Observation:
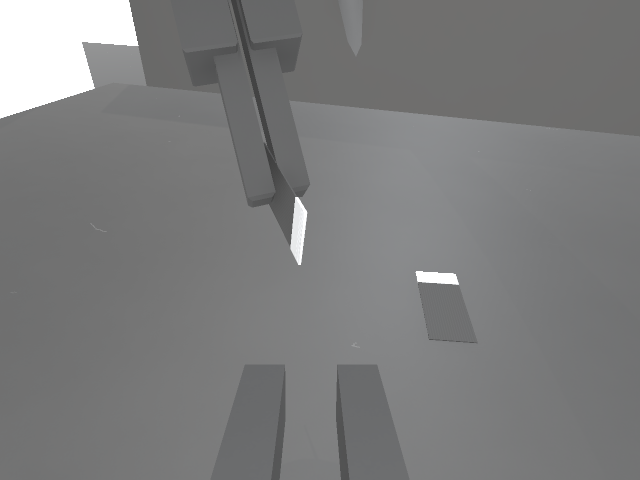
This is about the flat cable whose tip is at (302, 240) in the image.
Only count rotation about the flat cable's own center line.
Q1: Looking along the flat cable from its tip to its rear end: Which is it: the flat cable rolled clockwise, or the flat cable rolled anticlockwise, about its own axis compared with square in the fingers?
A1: Clockwise
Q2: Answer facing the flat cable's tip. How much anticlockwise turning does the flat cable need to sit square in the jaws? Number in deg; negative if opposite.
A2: 10
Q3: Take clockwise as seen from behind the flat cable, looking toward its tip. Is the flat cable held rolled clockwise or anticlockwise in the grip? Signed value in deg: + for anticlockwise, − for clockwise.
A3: 10
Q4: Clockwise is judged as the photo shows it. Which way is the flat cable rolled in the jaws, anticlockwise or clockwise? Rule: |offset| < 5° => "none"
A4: Clockwise
